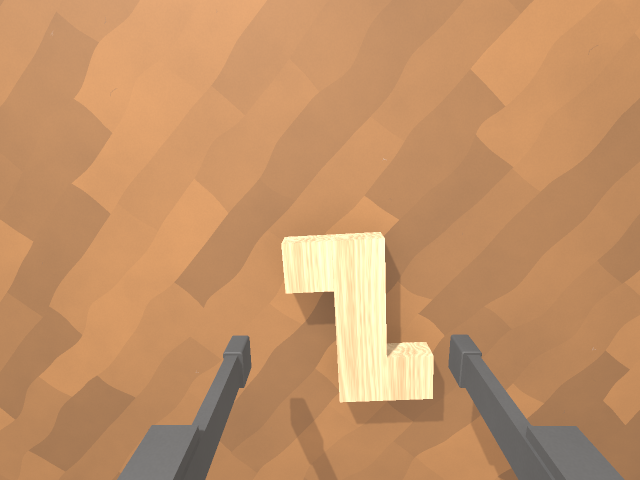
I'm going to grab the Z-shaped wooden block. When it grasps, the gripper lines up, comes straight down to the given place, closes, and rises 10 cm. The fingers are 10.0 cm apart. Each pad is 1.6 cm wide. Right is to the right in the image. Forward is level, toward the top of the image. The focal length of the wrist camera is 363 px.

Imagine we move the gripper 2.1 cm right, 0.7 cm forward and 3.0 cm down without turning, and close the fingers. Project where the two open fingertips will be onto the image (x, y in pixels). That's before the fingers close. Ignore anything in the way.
(297, 313) and (470, 312)

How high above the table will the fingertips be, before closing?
0.5 cm

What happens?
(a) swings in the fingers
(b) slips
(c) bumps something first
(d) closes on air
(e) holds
e

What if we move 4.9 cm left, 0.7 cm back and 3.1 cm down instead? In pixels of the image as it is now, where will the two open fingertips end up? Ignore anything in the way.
(179, 333) and (347, 333)

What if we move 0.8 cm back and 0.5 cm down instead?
(253, 360) and (444, 359)
